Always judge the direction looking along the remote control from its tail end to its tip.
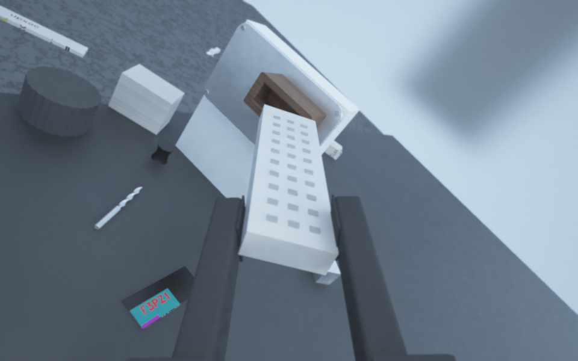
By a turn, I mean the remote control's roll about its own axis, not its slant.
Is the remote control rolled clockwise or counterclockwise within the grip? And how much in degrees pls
Clockwise, 20°

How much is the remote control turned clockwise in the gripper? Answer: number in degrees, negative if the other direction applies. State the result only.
+20
